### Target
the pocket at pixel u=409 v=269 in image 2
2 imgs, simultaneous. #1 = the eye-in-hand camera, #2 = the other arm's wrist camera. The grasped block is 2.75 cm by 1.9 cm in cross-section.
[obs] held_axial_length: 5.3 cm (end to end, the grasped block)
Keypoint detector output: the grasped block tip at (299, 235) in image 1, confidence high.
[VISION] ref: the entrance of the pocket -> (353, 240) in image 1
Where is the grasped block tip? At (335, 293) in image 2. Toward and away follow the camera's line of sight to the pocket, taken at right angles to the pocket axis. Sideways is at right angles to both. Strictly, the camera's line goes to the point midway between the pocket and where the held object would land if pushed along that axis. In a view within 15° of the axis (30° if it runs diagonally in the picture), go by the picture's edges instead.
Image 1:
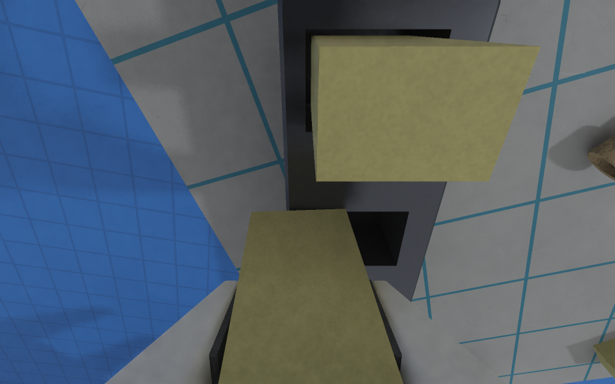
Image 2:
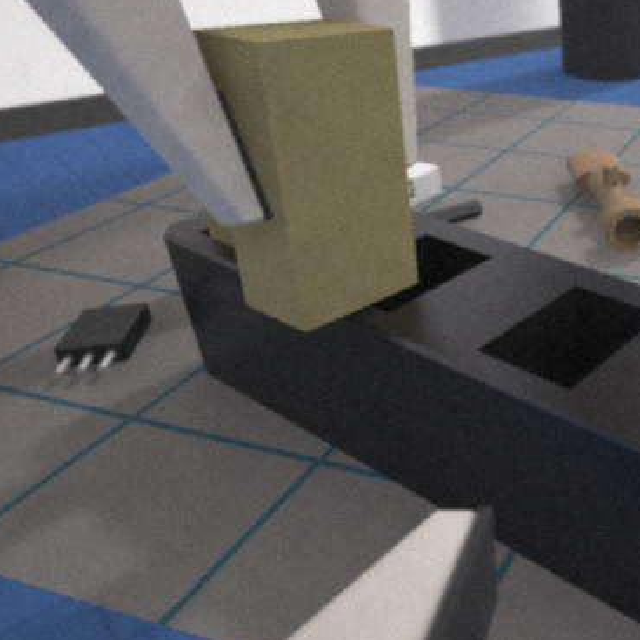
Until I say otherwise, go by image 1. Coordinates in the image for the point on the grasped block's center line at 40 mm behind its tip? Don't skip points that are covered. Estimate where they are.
(307, 371)

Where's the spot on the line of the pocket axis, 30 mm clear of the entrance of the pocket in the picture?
(373, 327)

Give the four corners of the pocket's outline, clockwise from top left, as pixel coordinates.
(305, 211), (409, 211), (396, 265), (305, 265)

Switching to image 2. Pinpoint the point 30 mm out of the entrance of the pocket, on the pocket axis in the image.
(390, 140)

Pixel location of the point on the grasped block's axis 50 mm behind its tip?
(298, 45)

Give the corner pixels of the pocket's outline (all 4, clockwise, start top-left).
(319, 283), (426, 233), (493, 256), (388, 313)

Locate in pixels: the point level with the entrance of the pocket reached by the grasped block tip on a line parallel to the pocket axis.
(336, 297)

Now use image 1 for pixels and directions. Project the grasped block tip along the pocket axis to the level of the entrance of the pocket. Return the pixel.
(299, 233)

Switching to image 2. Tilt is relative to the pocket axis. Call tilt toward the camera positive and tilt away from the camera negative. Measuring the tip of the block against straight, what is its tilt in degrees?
+2°

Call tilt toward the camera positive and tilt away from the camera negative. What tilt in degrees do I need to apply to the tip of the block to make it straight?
-2°

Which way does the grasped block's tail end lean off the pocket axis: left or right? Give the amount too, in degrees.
right, 2°

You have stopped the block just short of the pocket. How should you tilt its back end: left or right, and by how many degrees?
Left, 2°

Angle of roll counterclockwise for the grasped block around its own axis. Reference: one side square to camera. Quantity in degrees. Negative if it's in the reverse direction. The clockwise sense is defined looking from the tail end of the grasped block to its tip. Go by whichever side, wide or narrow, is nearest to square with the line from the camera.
+33

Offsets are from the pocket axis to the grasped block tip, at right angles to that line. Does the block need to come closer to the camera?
No.

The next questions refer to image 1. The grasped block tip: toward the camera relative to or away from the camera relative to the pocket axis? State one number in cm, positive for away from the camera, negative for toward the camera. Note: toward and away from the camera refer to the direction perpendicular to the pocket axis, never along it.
-0.48

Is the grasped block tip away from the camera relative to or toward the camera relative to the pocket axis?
toward
